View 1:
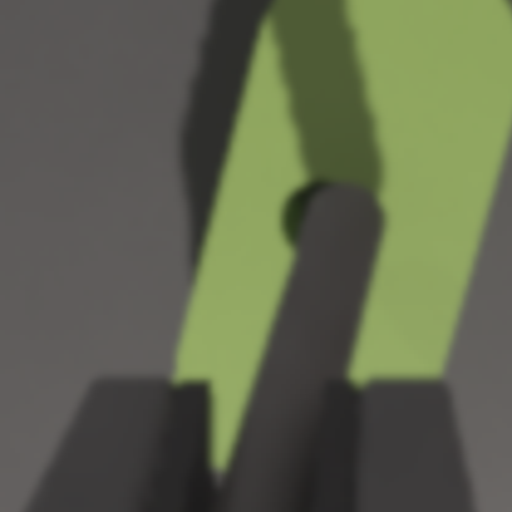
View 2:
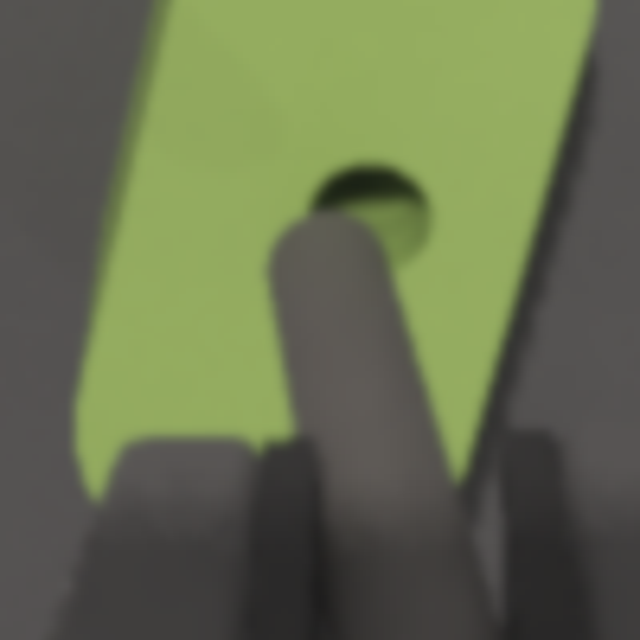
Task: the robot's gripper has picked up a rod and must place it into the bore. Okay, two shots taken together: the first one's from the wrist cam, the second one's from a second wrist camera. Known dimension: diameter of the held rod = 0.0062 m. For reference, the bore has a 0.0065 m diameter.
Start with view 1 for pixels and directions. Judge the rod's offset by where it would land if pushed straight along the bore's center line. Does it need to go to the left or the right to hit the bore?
left

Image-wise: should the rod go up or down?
Down

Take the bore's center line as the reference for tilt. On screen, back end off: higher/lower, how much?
Lower, 11°

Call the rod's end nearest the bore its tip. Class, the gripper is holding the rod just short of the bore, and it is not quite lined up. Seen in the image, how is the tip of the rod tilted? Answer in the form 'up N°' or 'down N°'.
up 11°

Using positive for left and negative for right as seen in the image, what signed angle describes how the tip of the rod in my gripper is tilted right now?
-4°
